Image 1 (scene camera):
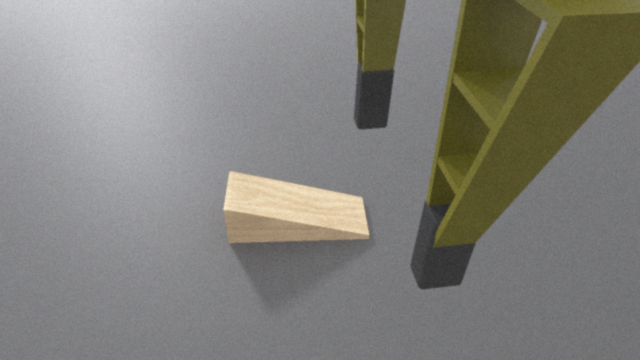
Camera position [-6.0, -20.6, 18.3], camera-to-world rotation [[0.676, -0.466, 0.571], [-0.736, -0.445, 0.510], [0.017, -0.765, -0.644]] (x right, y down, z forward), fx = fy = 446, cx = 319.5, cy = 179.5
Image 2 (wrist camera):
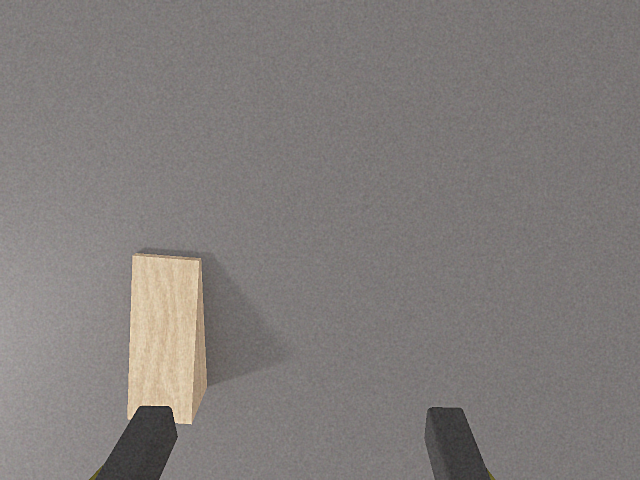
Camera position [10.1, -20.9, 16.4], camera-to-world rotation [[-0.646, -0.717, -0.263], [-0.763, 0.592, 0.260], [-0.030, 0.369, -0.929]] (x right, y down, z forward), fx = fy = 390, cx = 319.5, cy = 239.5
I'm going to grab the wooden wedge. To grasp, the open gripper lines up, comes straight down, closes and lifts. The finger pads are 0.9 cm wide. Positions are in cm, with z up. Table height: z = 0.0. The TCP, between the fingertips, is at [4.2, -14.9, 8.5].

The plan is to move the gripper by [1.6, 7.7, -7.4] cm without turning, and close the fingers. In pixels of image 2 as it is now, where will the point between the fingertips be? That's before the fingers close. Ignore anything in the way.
[169, 355]

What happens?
It's held firmly, and lifts cleanly.

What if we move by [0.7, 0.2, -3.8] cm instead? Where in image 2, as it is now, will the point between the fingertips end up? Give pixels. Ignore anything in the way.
[290, 327]

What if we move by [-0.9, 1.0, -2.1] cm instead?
[298, 400]

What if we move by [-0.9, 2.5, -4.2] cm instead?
[274, 379]

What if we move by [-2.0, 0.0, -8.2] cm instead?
[340, 309]

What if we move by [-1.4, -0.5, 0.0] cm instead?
[347, 443]

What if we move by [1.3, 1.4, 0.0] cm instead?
[227, 417]

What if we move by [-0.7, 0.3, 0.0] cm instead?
[308, 443]
